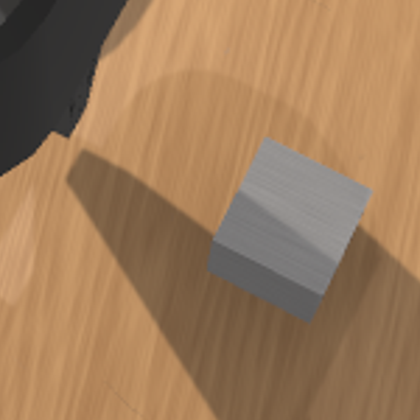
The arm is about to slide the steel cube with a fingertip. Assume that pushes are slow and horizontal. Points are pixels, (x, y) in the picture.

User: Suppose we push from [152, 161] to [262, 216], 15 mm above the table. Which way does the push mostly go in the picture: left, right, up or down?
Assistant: right

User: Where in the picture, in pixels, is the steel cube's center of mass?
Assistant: [288, 231]

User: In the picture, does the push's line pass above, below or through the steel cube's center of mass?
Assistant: Through it

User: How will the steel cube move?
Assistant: It slides along with almost no turn.
